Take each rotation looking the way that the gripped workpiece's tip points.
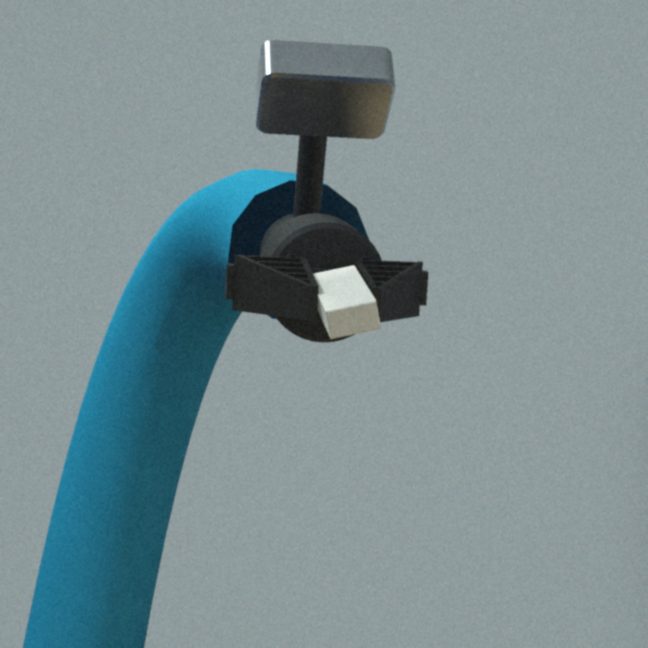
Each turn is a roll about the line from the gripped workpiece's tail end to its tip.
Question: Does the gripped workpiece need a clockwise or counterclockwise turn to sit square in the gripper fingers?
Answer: Counterclockwise
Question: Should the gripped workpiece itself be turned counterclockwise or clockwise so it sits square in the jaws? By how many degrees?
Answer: Counterclockwise, 14°
